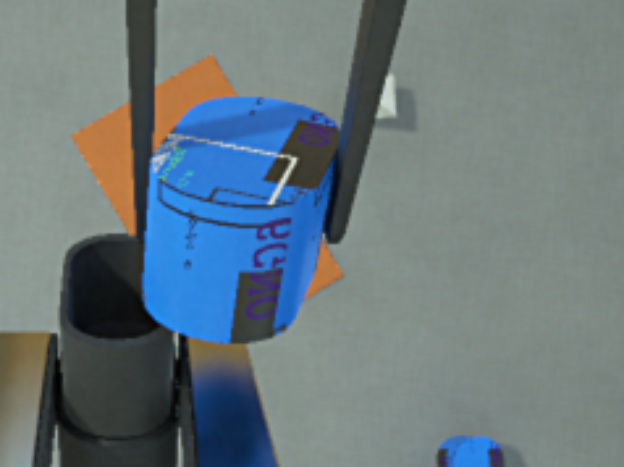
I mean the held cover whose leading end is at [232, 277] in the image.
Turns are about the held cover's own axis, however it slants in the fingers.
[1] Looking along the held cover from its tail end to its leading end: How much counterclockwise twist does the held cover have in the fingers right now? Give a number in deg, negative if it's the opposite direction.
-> -20
